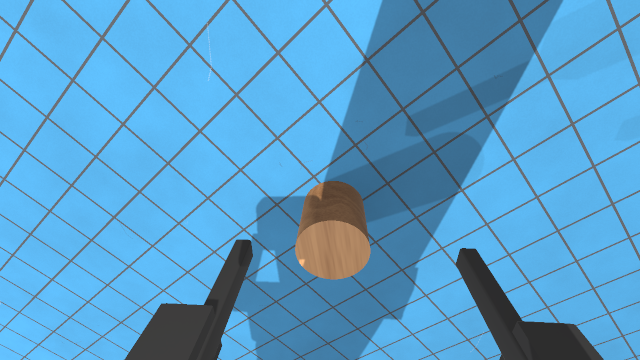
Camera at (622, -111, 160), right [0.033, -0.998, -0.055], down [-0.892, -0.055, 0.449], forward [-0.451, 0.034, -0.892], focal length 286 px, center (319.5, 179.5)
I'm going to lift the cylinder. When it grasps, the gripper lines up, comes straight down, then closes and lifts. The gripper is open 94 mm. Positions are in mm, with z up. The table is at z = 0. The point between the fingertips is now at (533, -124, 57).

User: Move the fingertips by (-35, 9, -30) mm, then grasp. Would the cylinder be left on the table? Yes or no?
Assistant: Yes

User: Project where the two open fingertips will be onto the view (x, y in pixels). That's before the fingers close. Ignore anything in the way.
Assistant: (255, 259) and (409, 266)

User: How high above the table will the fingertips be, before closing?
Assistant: 27 mm

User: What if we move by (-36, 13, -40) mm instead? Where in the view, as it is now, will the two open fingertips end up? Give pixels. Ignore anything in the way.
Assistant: (252, 249) and (398, 255)

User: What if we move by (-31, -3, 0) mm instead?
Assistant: (261, 295) and (447, 304)

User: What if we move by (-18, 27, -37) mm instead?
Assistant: (226, 228) and (380, 234)

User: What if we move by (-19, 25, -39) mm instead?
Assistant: (230, 228) and (383, 234)

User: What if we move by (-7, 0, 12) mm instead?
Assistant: (246, 278) and (463, 288)

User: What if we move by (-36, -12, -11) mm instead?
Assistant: (284, 286) and (456, 294)
